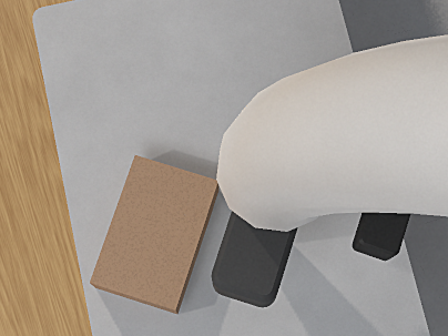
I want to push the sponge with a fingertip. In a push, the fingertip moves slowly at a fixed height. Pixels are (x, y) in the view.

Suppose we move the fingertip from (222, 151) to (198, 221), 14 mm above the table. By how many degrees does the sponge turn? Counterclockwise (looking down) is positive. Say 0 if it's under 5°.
-14
